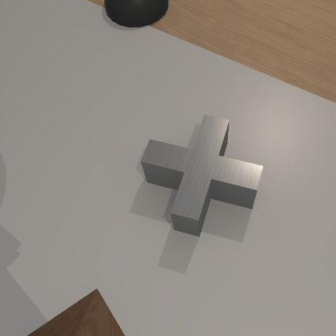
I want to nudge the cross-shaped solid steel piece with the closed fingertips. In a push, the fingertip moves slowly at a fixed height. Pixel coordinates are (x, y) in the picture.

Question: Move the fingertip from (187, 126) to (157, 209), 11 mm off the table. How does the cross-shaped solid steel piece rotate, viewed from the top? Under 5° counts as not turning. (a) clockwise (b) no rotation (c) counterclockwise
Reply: c
